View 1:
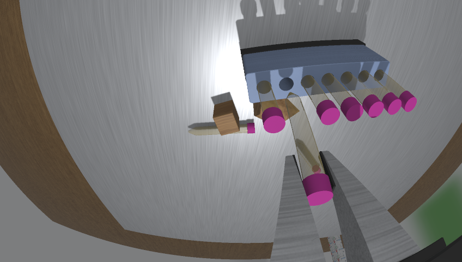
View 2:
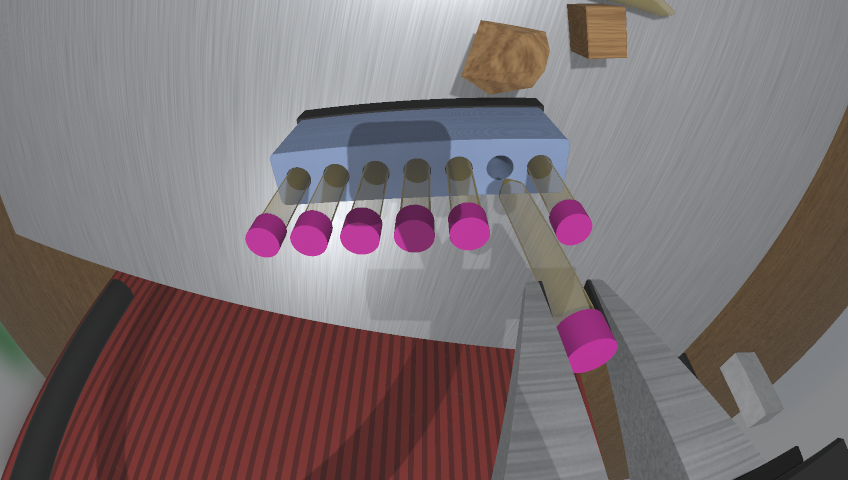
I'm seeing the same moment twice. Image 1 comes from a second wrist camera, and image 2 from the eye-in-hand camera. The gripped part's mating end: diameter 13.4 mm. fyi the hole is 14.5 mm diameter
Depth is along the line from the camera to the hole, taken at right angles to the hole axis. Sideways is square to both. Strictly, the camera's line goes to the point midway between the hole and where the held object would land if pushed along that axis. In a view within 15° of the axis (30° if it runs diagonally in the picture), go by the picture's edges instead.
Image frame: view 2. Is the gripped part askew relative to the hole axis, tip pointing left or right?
left
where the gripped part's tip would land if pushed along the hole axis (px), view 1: (286, 85)
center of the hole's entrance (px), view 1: (286, 84)
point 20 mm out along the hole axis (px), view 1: (291, 94)
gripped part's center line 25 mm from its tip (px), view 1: (295, 110)
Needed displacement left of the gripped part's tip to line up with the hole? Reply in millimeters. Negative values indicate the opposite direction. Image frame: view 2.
0.4
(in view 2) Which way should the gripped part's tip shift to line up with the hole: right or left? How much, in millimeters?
0.4 mm left
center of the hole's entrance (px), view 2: (500, 167)
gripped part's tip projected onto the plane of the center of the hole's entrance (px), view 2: (500, 166)
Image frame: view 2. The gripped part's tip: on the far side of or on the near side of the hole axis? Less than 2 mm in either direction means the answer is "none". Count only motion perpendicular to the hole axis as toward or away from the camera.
none
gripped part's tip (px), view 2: (506, 181)
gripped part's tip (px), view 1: (290, 93)
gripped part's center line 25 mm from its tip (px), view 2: (520, 208)
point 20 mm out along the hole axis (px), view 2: (507, 186)
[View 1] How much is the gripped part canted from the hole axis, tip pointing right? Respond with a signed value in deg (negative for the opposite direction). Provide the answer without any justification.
4
